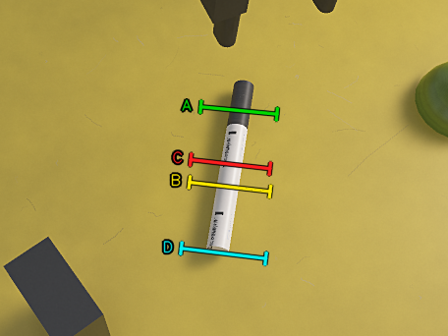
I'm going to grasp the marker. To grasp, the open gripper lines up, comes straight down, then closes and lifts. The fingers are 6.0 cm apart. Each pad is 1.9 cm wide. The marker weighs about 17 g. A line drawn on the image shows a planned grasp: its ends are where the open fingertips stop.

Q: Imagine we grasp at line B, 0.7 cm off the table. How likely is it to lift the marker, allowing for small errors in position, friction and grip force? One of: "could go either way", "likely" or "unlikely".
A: likely
